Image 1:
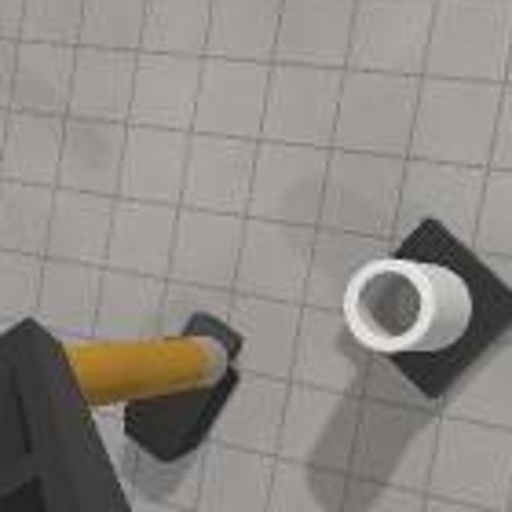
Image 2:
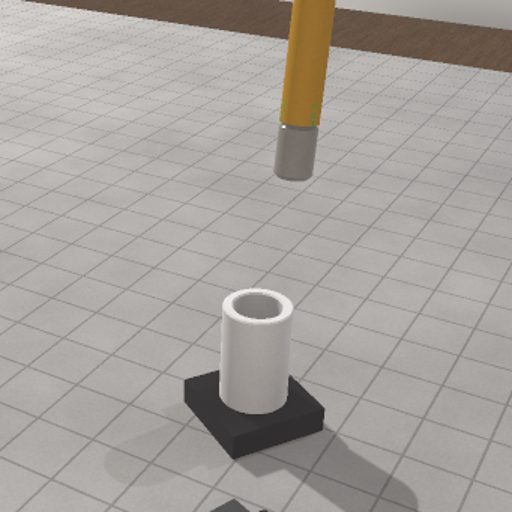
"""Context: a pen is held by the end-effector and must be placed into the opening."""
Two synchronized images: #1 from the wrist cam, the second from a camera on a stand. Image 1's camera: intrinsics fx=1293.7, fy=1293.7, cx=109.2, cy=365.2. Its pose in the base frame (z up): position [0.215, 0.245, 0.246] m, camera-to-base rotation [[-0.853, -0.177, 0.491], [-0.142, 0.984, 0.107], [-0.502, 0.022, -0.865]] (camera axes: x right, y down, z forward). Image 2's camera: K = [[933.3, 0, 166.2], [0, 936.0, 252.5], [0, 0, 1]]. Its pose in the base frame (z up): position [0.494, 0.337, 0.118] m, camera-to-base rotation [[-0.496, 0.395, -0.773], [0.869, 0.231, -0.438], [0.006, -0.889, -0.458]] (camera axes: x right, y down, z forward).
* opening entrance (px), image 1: [387, 305]
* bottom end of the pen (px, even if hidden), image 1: [205, 360]
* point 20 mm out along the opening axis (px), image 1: [353, 303]
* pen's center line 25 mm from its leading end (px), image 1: [160, 367]
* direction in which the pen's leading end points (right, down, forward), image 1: [0.36, -0.04, 0.93]
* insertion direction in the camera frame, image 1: [0.50, -0.02, 0.86]
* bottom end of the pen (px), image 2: [292, 177]
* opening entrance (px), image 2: [258, 305]
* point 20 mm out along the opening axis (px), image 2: [262, 237]
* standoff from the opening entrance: 45.2 mm
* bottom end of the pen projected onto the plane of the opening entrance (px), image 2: [279, 349]
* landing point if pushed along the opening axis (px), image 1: [300, 356]

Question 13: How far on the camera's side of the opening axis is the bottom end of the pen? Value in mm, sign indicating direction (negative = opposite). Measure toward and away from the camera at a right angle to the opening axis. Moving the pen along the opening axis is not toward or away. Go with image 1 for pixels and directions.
-18.5

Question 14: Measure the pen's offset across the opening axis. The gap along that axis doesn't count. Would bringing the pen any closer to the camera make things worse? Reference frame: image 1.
No

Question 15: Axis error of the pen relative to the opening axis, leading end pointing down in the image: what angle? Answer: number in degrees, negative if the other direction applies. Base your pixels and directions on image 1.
-1

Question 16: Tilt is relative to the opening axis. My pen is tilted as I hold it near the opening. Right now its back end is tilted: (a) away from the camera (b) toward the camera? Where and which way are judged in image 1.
b

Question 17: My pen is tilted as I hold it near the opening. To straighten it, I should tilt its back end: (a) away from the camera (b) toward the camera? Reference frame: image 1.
a

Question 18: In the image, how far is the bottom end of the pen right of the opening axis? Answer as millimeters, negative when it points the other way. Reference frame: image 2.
+6.2

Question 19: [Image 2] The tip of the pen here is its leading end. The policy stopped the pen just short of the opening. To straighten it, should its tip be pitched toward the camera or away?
Its tip should be pitched away from the camera.

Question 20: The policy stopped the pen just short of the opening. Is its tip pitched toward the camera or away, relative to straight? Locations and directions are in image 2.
Its tip is pitched toward the camera.
